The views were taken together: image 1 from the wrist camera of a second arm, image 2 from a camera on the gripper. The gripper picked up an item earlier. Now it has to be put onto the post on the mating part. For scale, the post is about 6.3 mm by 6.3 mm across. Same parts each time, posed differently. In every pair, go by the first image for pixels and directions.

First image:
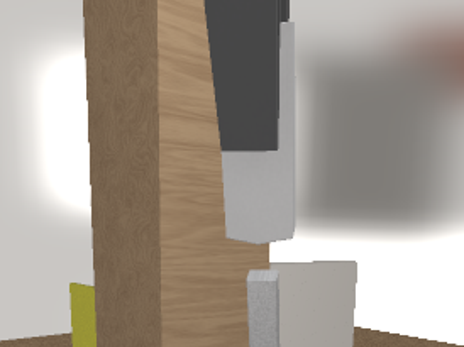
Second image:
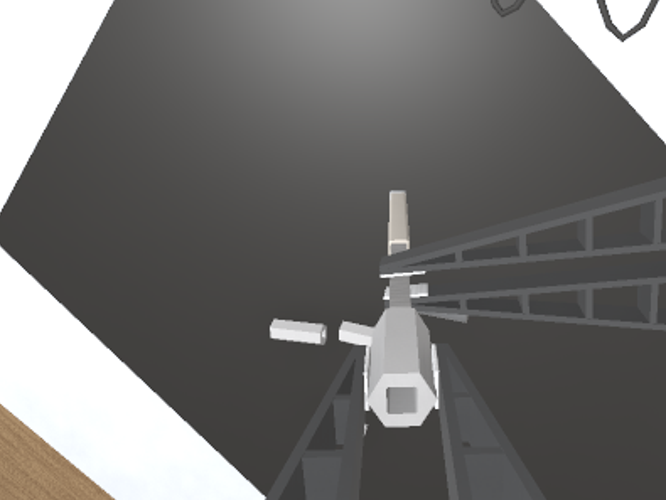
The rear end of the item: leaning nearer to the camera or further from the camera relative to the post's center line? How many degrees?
0°
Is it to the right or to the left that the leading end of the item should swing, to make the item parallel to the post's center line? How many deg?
0°
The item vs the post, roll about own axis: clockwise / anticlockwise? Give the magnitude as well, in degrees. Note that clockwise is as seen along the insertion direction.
0°
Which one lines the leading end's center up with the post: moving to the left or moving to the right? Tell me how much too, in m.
0.0000 m
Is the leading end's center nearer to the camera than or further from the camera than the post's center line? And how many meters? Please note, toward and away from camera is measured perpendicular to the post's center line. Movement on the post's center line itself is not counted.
0.0000 m
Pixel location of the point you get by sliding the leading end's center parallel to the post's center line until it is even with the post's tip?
[262, 275]

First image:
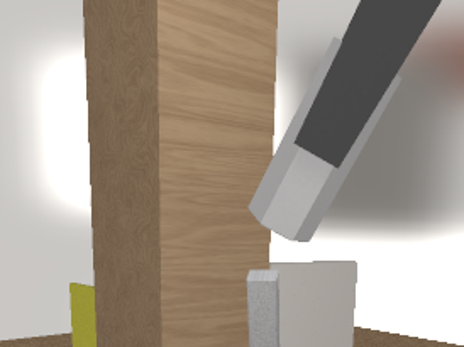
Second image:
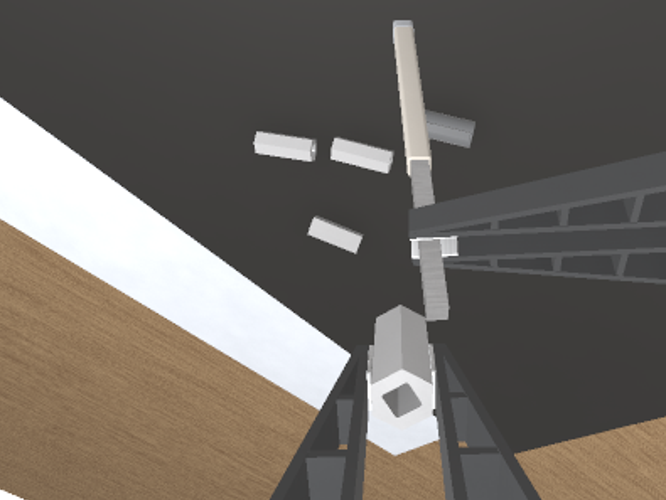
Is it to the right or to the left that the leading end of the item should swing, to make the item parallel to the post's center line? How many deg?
29° right
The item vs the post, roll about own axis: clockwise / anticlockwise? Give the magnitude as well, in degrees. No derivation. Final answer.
29° anticlockwise
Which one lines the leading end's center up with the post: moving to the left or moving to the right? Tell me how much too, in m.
0.0036 m left
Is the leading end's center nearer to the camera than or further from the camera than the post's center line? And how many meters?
0.0106 m further
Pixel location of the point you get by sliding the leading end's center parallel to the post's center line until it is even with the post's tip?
[278, 258]

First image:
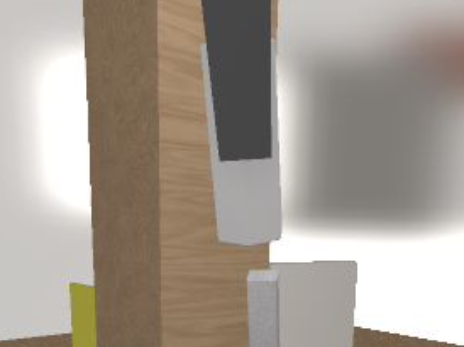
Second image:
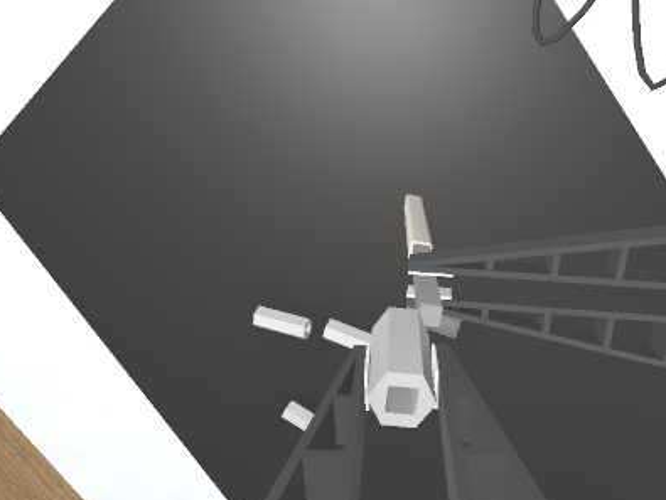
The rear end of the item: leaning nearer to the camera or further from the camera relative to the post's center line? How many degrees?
0°
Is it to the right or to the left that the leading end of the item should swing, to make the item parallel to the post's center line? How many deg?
1° left
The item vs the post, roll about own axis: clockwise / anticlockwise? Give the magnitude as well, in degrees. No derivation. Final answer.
2° anticlockwise
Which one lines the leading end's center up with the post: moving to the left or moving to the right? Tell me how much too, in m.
0.0023 m right
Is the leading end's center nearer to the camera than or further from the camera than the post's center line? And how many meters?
0.0083 m further
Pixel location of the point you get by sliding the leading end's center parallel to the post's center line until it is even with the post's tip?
[252, 262]

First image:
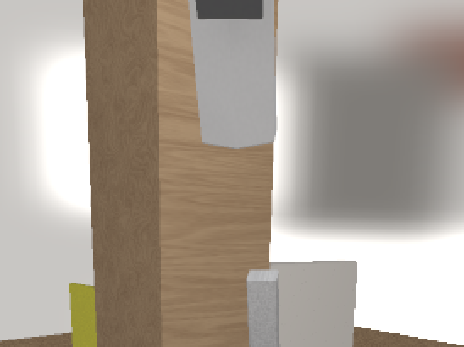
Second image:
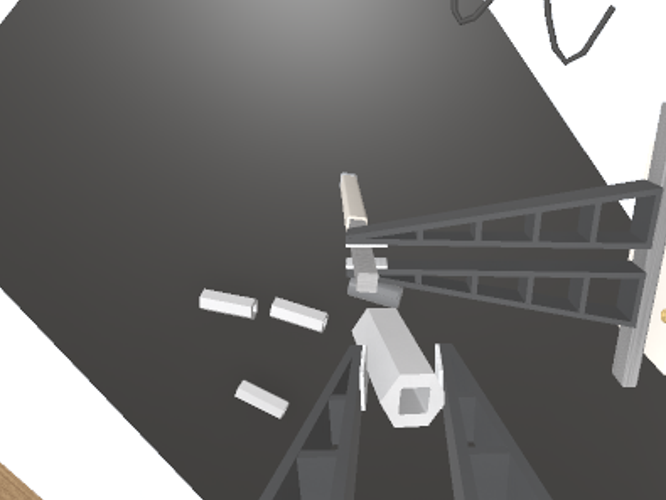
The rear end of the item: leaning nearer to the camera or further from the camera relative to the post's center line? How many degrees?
7° nearer
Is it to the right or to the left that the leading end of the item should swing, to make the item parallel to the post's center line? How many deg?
1° left
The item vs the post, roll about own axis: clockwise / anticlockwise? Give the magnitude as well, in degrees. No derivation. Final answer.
2° anticlockwise
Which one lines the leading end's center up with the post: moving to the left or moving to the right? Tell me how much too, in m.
0.0035 m right
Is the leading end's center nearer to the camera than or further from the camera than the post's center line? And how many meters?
0.0014 m nearer
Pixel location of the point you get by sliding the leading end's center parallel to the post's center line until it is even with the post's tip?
[246, 278]

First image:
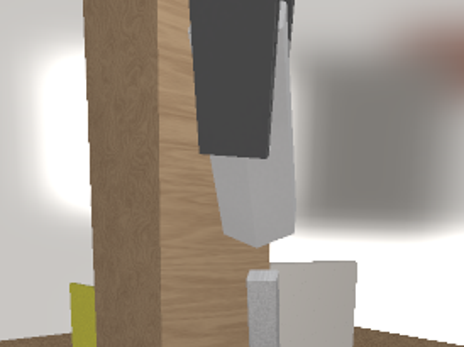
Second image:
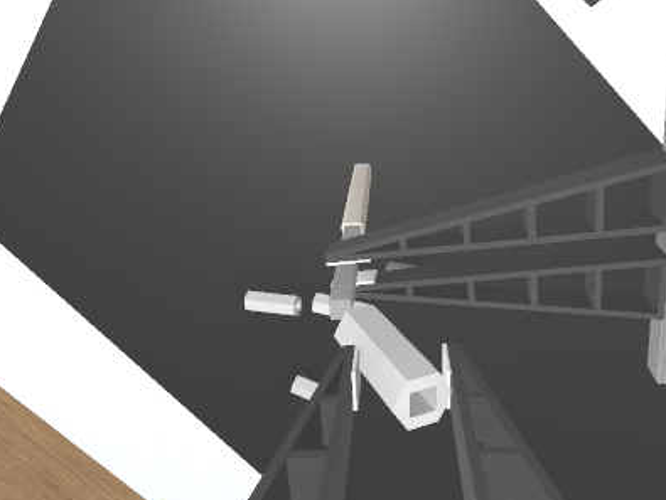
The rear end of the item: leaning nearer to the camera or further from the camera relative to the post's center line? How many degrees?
24° nearer
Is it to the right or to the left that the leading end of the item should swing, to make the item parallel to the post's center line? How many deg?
4° left
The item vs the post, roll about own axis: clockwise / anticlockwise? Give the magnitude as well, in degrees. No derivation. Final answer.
0°
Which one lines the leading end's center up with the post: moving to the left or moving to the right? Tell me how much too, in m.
0.0001 m right
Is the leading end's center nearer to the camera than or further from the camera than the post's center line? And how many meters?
0.0064 m nearer
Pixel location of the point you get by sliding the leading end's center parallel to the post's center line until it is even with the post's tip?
[262, 286]

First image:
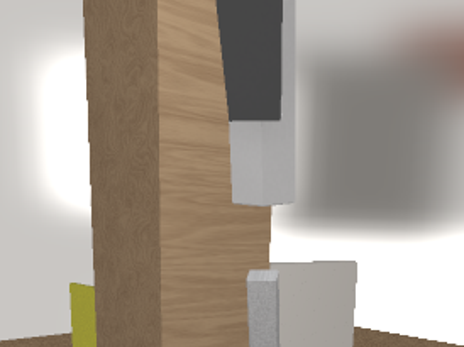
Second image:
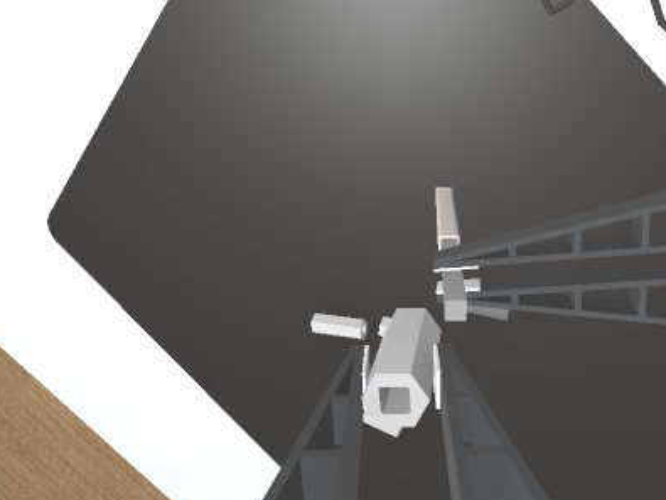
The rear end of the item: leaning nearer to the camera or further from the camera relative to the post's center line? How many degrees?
5° further
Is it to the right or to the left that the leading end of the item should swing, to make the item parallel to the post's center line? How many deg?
0°
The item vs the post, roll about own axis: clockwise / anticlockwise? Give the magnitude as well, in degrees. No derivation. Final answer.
3° anticlockwise
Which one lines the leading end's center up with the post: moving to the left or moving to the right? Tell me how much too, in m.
0.0008 m left
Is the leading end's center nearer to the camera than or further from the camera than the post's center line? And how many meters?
0.0121 m further
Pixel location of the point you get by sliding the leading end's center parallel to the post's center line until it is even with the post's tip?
[265, 256]
